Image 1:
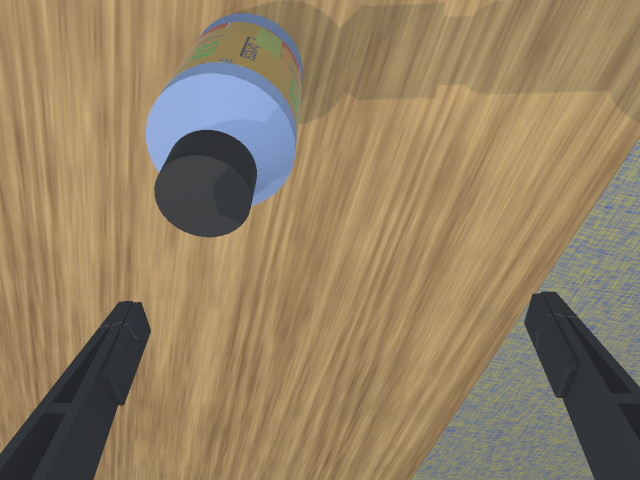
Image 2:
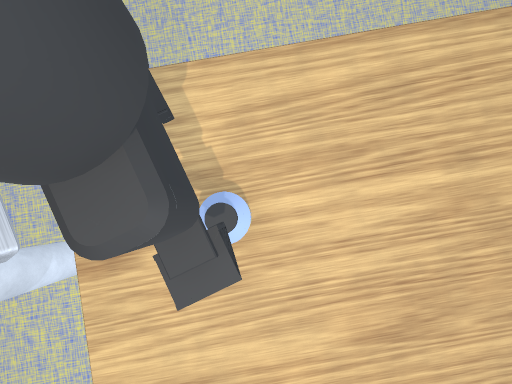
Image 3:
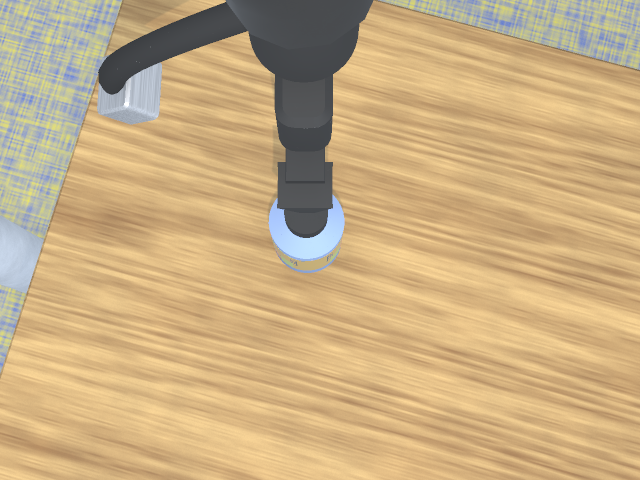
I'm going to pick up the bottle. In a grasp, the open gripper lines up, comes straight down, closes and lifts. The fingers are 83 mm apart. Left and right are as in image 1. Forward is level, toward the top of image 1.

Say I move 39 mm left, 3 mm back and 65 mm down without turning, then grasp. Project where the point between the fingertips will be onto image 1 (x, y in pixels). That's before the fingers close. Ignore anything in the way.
(210, 176)

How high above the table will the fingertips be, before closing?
92 mm

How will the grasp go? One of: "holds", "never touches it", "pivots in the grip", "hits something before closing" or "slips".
holds

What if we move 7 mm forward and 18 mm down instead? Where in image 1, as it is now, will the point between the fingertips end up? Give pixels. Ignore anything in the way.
(334, 235)

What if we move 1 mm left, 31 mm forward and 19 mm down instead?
(330, 142)

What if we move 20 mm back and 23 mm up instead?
(335, 460)

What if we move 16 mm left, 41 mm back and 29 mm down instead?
(279, 340)

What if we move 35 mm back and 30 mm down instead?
(331, 324)

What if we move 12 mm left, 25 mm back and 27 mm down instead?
(290, 308)

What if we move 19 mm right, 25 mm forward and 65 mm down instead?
(399, 89)
